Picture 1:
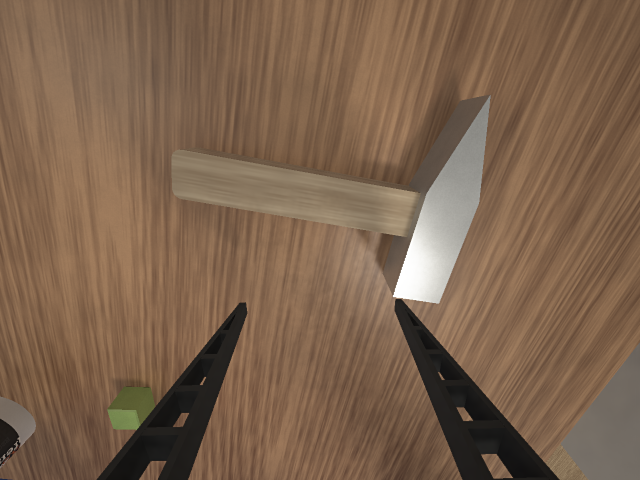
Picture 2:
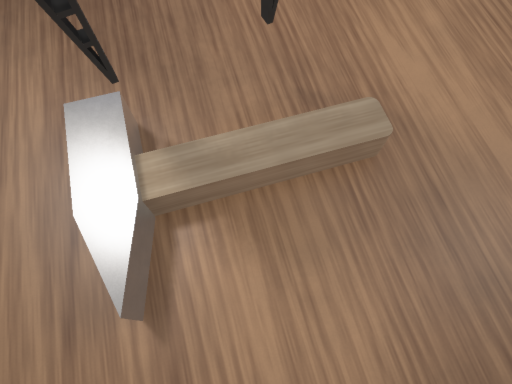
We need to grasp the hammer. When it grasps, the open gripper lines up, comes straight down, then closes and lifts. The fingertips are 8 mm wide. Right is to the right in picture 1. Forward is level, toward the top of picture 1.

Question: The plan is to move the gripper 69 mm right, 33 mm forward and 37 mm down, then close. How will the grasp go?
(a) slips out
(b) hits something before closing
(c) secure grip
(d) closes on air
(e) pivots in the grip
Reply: c
